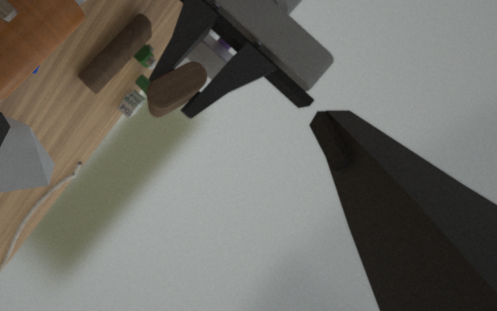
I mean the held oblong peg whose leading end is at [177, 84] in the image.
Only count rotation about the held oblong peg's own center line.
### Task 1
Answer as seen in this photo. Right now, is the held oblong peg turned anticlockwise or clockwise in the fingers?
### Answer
clockwise
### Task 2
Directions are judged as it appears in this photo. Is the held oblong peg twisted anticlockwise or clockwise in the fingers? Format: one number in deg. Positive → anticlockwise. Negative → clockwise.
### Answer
-18
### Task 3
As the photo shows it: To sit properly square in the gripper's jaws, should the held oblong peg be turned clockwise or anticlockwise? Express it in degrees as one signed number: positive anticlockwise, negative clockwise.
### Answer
18
